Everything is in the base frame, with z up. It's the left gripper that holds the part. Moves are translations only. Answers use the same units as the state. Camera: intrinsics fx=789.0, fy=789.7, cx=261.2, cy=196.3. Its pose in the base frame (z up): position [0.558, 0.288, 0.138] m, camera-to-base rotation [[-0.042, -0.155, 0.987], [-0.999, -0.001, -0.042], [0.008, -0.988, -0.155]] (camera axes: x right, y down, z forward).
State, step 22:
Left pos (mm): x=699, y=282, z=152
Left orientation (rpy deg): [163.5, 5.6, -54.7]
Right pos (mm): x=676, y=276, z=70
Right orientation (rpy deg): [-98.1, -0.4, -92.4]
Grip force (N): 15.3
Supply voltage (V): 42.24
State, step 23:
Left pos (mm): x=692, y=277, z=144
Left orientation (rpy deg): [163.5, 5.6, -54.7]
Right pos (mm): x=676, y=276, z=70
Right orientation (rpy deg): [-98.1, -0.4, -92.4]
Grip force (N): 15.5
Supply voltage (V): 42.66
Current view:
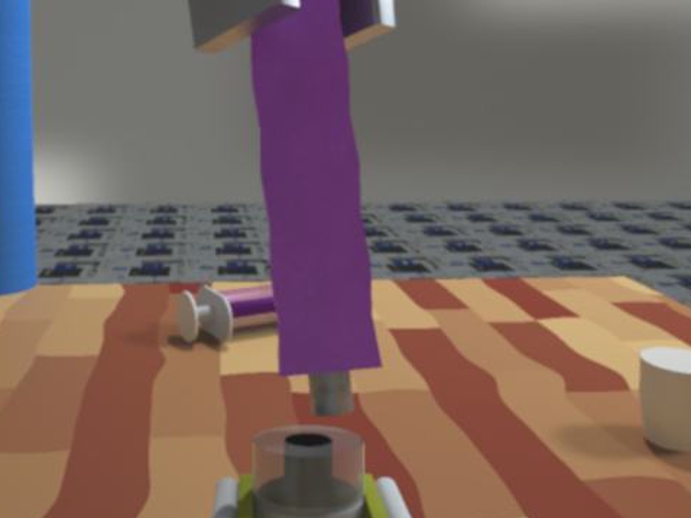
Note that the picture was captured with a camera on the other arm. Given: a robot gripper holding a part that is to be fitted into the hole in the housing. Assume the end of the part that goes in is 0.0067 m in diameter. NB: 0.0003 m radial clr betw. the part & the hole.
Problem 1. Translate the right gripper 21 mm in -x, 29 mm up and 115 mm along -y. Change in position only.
x=-21, y=-115, z=29
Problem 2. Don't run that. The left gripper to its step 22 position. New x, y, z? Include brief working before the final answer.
Now at x=692, y=277, z=144
Move by x=7, y=5, z=8
x: 692 + 7 = 699
y: 277 + 5 = 282
z: 144 + 8 = 152
Answer: x=699, y=282, z=152
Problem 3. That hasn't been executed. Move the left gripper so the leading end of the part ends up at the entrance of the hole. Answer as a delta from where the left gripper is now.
x=-4, y=4, z=-3
